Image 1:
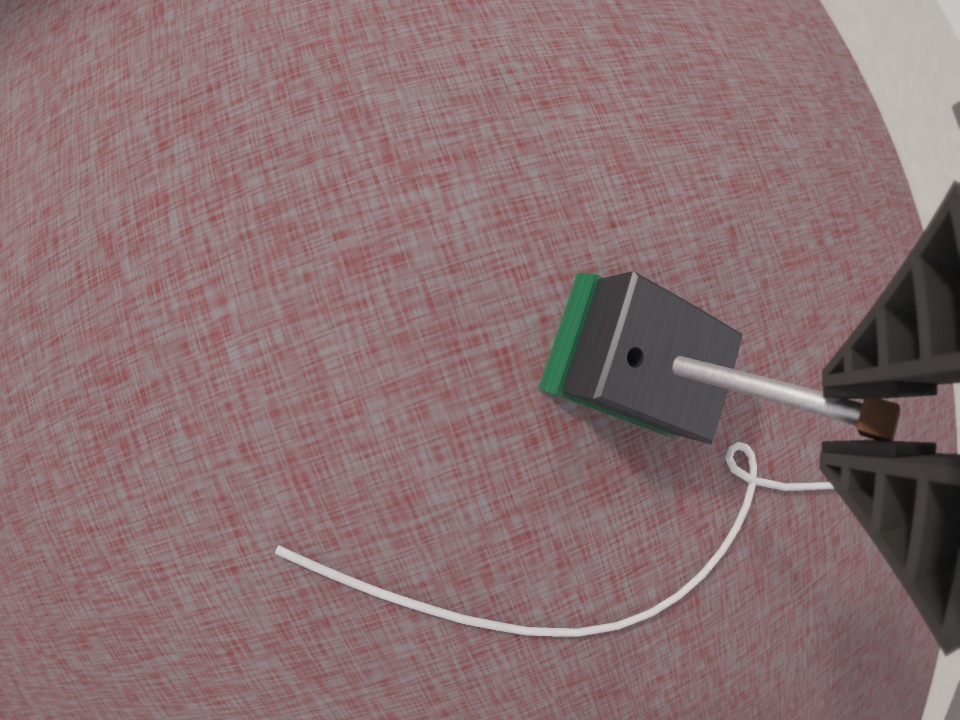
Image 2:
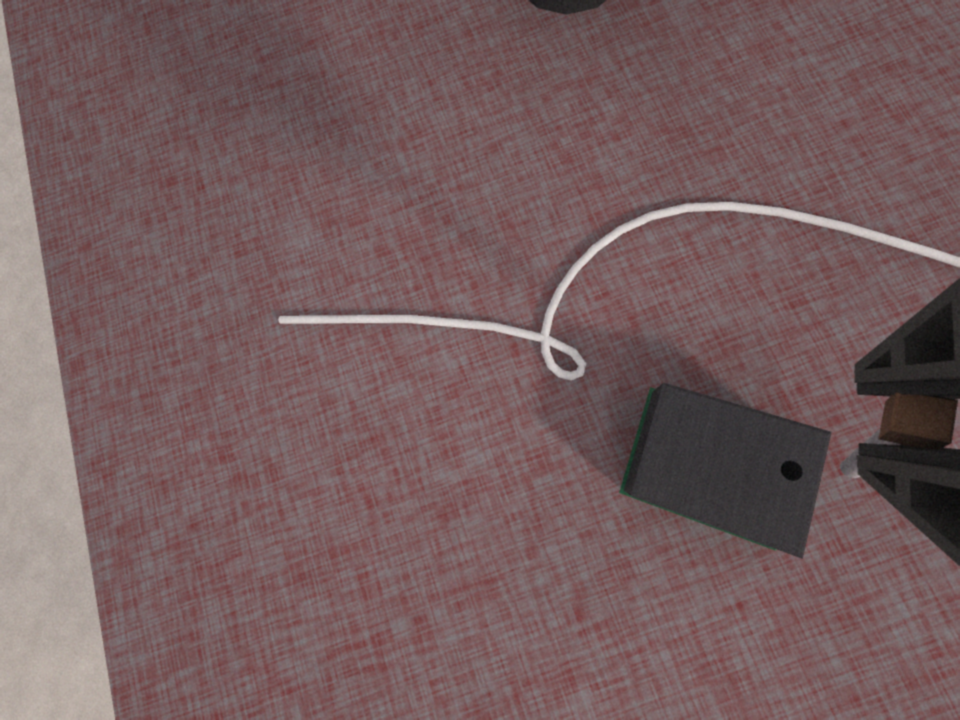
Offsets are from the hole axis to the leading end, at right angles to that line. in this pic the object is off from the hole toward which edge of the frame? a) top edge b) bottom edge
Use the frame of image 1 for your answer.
b

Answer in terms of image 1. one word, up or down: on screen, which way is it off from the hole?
down

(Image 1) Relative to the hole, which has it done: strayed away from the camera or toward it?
toward

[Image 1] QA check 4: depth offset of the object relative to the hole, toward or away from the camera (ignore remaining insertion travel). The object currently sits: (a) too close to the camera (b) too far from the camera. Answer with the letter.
a

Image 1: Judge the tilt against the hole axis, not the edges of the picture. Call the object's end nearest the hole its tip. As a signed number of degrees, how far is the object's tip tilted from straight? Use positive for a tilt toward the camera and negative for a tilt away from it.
+18°

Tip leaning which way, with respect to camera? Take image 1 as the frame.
Toward the camera.

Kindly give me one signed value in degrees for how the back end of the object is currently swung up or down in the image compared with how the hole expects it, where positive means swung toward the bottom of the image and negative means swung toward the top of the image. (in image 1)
+9°

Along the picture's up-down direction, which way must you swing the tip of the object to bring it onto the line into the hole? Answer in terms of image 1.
Downward
